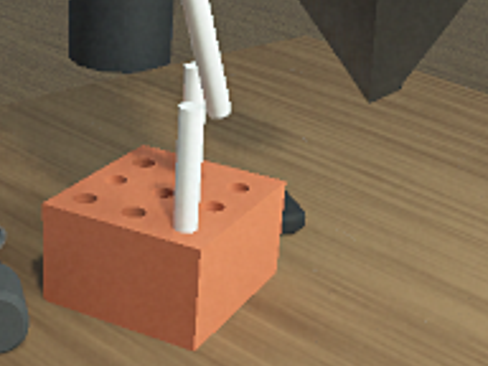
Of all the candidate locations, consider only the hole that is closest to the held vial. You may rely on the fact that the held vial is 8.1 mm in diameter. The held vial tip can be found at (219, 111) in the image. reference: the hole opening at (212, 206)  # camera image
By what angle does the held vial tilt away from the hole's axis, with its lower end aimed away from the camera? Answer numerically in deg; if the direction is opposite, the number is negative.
16
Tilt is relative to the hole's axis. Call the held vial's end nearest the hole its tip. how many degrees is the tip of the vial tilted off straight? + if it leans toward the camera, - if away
-16°
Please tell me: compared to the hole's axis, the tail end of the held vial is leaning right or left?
Left
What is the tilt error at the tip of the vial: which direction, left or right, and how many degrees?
Right, 13°
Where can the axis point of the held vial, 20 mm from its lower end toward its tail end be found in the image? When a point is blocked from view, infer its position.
(208, 61)
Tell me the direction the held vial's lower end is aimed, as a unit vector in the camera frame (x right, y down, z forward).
[0.18, 0.70, 0.69]
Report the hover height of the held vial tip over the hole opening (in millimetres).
34.4
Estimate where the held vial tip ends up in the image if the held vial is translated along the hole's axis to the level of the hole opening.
(212, 206)
